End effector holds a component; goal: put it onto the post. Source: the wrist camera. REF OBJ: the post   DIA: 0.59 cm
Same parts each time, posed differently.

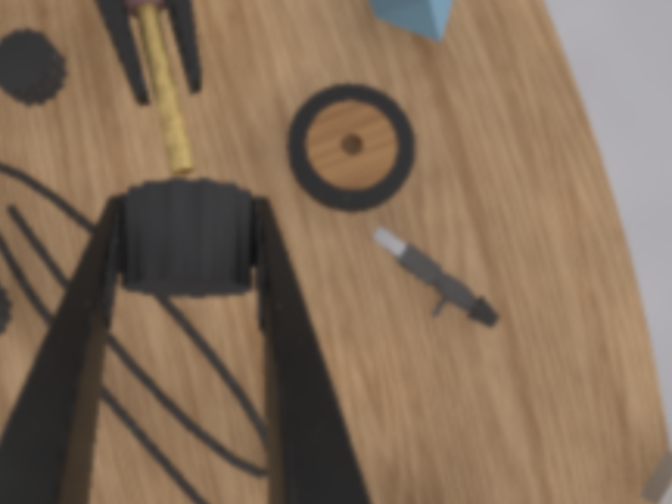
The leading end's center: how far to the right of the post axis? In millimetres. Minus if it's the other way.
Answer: 0.0
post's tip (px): x=183, y=172

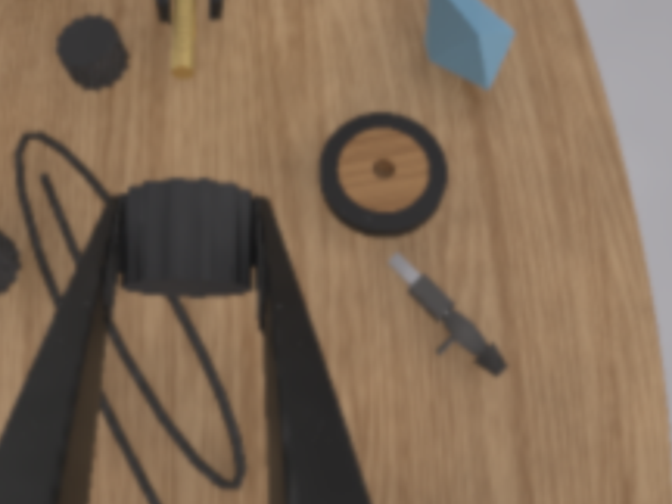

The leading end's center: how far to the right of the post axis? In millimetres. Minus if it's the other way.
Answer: 2.2
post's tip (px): x=182, y=72

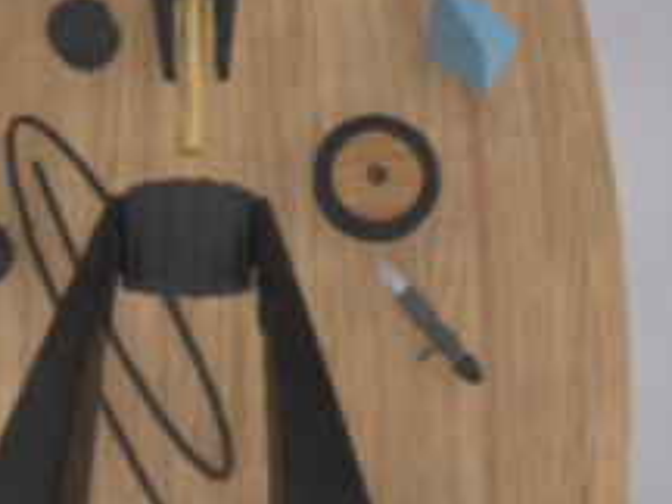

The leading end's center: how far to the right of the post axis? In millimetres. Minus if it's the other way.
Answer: 0.0
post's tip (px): x=189, y=151

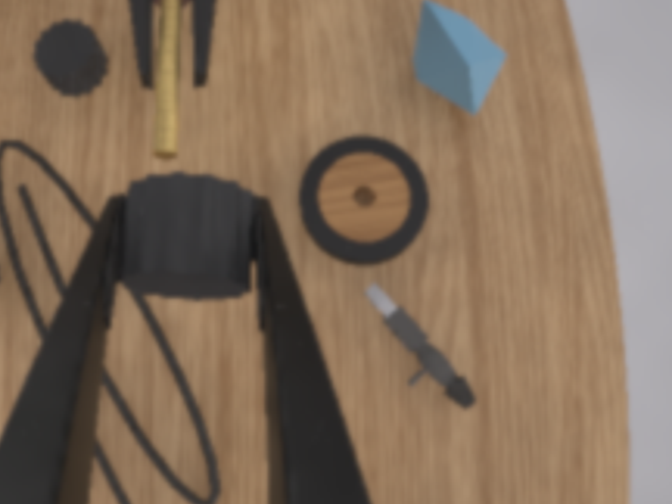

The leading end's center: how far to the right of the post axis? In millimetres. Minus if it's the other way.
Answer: 6.5
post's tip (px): x=165, y=155
